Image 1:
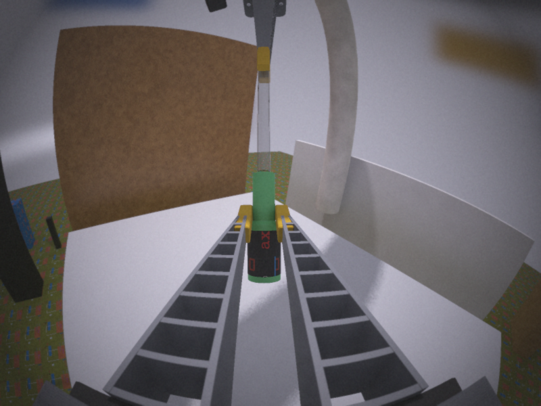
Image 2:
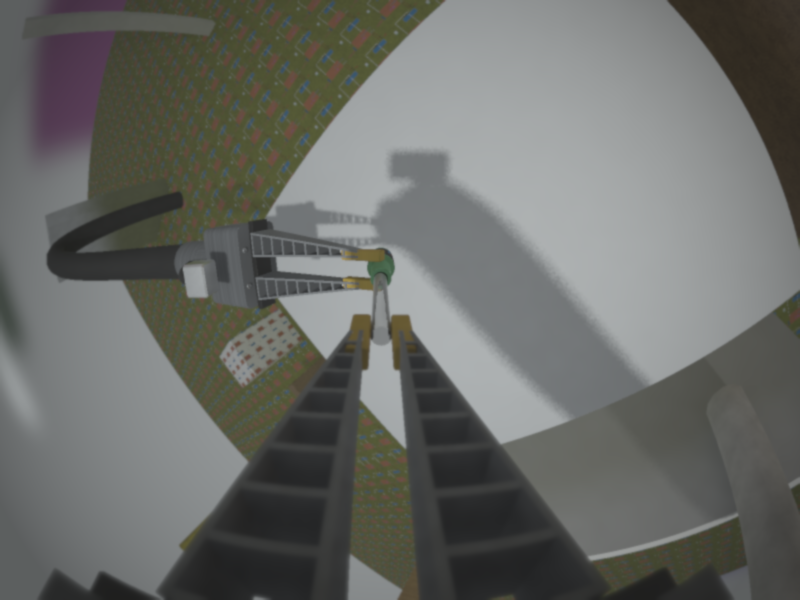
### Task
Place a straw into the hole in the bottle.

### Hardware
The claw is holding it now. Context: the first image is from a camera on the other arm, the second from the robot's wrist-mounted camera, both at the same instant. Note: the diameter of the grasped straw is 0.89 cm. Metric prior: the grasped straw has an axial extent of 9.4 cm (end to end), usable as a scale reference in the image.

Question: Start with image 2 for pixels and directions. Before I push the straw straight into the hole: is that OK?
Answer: Yes. It's lined up and straight, so guide it straight in.
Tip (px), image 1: [263, 171]
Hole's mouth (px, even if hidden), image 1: [263, 173]
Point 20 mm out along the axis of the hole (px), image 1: [263, 145]
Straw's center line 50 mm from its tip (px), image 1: [263, 105]
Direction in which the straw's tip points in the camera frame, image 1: [0.01, 1.00, -0.06]
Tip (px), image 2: [380, 279]
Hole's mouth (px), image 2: [380, 278]
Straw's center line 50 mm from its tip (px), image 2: [380, 302]
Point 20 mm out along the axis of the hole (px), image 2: [380, 286]
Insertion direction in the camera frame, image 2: [-0.04, -0.33, 0.94]
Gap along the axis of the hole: 1.4 mm
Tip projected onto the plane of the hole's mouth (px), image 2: [380, 278]
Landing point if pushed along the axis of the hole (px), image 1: [263, 173]
